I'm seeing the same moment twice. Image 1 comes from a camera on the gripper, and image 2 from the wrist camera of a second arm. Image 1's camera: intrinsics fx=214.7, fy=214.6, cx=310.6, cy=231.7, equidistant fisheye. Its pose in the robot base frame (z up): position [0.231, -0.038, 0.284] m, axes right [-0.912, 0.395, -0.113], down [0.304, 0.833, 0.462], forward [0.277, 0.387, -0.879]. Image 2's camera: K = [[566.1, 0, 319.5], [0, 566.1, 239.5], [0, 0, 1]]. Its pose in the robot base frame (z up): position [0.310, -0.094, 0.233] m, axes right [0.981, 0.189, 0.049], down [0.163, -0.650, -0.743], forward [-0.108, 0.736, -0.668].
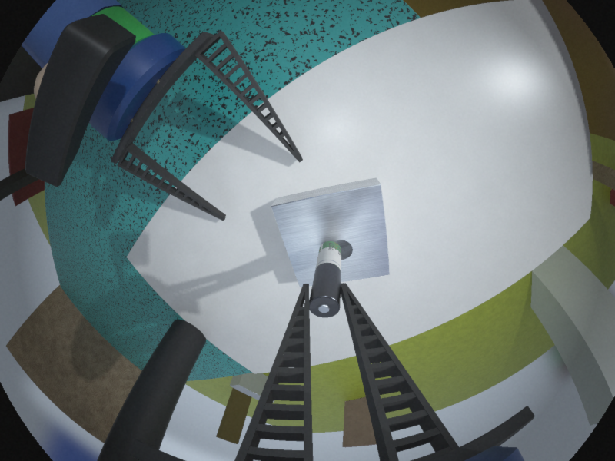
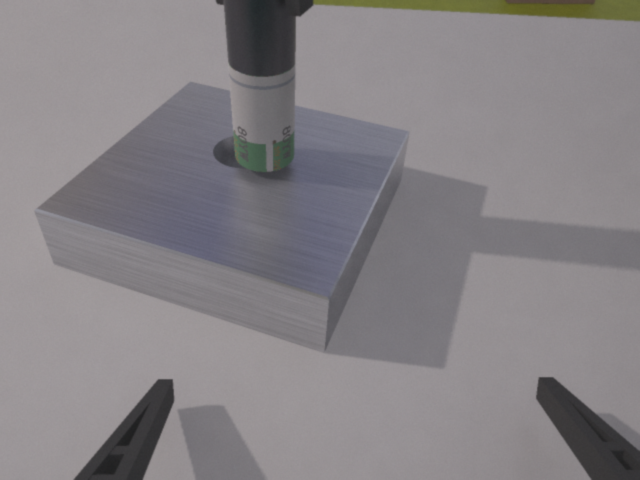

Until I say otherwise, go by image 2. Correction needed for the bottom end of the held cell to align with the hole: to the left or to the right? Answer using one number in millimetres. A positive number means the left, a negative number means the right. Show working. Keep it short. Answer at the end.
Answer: Tip at (264, 154), hole at (243, 150)
Gap along the axis ≈ 2.5 mm
Pushed straight in, it lands at (265, 161)
Its miss has a component of 21.0 px to the right
Scale that way ≈ 3.18 px/mm
Offset = 21.0 / 3.18 = 6.6 mm
Answer: 6.6
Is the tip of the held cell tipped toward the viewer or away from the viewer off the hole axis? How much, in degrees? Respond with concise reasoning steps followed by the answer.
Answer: If it were straight, the held cell would be seen about 56° from end-on
It's seen about 54° from end-on
Its rear end leans 56 - 54 = 2° toward the viewer, so its tip points away from the viewer
Answer: away, 2 degrees
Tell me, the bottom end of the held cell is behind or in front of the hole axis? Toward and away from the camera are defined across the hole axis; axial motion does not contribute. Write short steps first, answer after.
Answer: Image 2: tip at (264, 154), hole at (243, 150)
Image 1: tip at (330, 250), hole at (341, 250)
Let g be the gap along the axis, d the offset away from image 2's camera, and s the offset to the right in image 2
s ≈ 6.6 mm
In image 2 it looks -1.4 mm out along the axis: 0.84 g + 0.55 d - 0.01 s = -1.4
In image 1 it looks -9.0 mm across the axis (right is positive): 0.58 d - 0.81 s = -9.0
Solving: g = 2.5 mm, d = -6.3 mm
Answer: in front
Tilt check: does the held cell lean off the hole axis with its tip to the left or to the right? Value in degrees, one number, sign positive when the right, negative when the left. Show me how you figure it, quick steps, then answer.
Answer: Tip at (264, 154)
30 mm back along its center line: (262, 64)
If it were straight, that would be at (263, 62)
The difference has a component of 1.2 px to the left
At about 3.66 px/mm, that's 1.2 / 3.66 = 0.3 mm
Its rear end leans asin(0.3 / 30) = 1° that way, so its tip points to the right
Answer: 1
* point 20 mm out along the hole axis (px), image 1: (341, 264)
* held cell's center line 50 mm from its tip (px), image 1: (325, 290)
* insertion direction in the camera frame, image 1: [0.11, -0.46, 0.88]
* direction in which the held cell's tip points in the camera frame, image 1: [0.13, -0.43, 0.89]
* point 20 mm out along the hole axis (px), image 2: (240, 93)
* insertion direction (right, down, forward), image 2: [-0.05, 0.74, 0.67]
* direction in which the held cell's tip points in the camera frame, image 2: [-0.04, 0.72, 0.70]
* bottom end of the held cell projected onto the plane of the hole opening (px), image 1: (330, 249)
